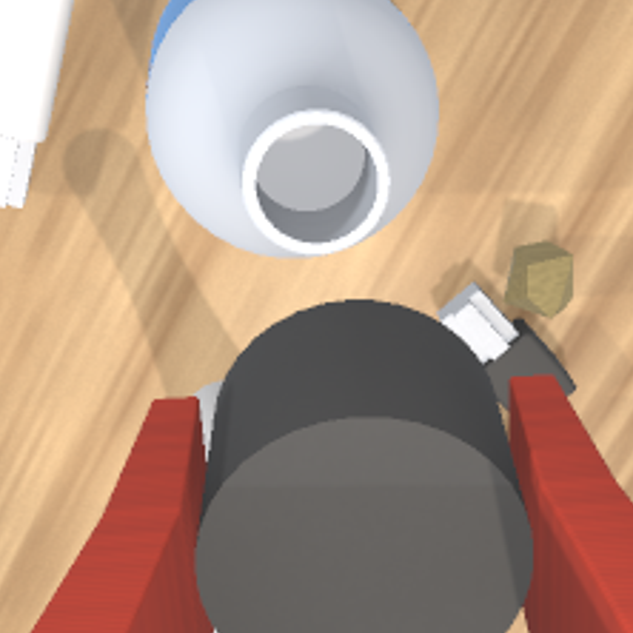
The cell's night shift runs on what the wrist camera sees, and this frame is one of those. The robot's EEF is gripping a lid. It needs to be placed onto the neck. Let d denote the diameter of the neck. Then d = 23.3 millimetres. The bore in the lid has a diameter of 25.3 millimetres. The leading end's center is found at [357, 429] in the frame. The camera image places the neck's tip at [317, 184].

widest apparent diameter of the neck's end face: 144 px
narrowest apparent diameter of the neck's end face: 139 px
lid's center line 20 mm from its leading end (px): [364, 542]
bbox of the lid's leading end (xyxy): [213, 298, 499, 549]
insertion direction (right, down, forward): [-0.15, -0.39, 0.91]
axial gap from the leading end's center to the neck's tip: 86.5 mm
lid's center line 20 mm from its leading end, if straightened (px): [384, 530]
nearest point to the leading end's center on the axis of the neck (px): [394, 418]
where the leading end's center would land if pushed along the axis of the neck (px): [293, 191]
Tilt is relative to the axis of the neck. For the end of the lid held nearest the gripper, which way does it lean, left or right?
left
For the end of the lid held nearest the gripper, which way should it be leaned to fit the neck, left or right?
right
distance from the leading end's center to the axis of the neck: 3.9 mm
